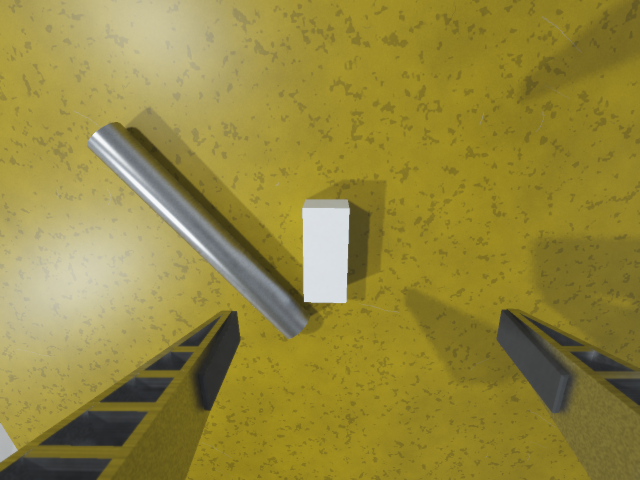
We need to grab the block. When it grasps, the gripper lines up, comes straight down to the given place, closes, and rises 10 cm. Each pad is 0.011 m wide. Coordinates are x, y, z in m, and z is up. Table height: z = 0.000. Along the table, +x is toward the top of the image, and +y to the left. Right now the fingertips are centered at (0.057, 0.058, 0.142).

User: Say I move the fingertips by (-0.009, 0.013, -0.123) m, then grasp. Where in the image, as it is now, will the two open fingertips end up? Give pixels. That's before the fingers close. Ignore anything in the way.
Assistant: (268, 234) and (390, 232)

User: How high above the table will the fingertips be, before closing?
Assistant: 0.019 m

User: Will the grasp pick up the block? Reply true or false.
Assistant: true

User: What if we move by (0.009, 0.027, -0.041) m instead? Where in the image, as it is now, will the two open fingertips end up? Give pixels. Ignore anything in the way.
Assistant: (201, 254) and (393, 251)

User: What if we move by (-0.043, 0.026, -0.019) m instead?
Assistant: (198, 385) and (395, 386)

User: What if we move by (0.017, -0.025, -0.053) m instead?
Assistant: (319, 228) and (504, 225)
